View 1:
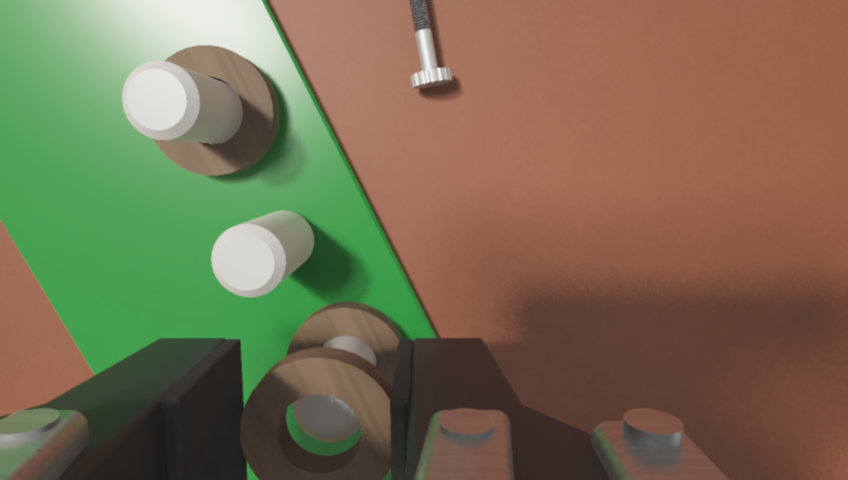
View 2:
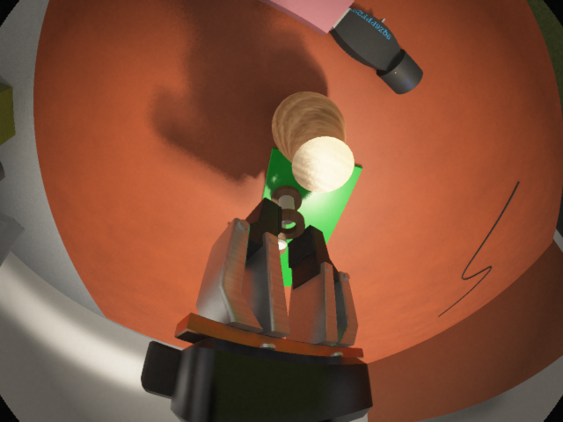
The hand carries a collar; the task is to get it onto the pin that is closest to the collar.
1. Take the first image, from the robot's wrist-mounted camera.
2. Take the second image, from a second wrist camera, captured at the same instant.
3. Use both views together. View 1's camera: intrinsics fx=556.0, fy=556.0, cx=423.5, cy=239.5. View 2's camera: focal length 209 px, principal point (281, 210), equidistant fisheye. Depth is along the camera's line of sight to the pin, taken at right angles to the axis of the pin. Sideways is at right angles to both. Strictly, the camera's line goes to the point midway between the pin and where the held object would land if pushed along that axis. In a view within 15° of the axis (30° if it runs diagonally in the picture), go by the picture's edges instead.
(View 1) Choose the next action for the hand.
It's lined up and straight, so guide it straight on.
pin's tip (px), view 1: (327, 412)
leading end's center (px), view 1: (325, 418)
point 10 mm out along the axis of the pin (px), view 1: (314, 447)
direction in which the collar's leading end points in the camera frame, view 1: [0.00, -0.13, 0.99]
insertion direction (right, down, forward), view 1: [0.00, -0.15, 0.99]
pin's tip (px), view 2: (286, 219)
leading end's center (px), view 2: (287, 221)
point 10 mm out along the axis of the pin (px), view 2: (287, 231)
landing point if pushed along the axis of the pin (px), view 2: (286, 219)
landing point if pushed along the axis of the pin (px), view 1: (327, 412)
